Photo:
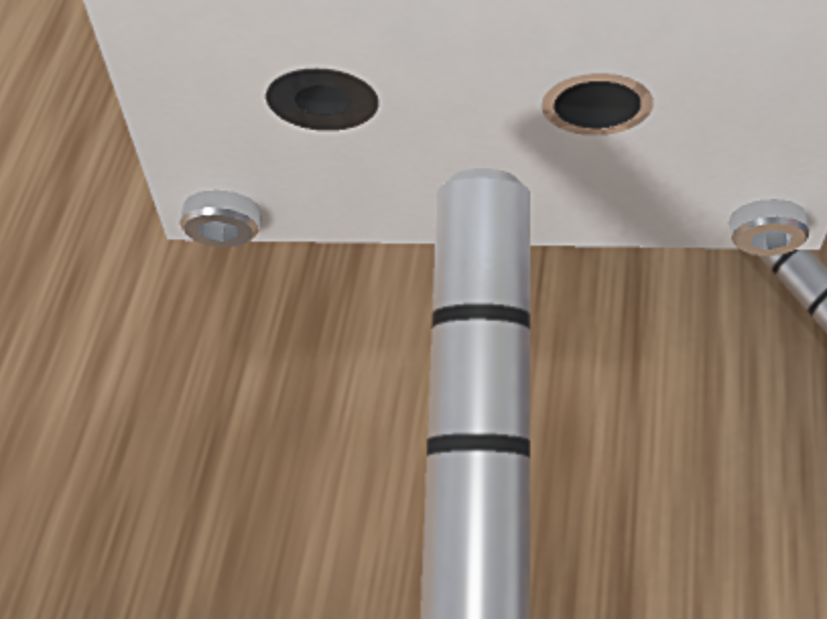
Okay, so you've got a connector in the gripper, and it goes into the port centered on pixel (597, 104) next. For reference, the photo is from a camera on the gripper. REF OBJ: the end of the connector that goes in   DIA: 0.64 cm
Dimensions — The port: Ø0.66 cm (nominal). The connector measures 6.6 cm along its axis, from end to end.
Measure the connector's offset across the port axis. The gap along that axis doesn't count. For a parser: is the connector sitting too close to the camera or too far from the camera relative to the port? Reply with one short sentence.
It is too close to the camera.
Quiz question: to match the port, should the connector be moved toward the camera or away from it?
Away from it
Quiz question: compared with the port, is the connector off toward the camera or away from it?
Toward it
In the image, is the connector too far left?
Yes
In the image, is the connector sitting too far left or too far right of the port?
Left
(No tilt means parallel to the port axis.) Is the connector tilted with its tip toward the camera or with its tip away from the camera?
It's tilted 12° with its tip toward the camera.
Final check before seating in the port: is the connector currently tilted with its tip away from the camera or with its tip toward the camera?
It is tilted with its tip 12° toward the camera.
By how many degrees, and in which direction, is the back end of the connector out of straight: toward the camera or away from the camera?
12°, away from the camera
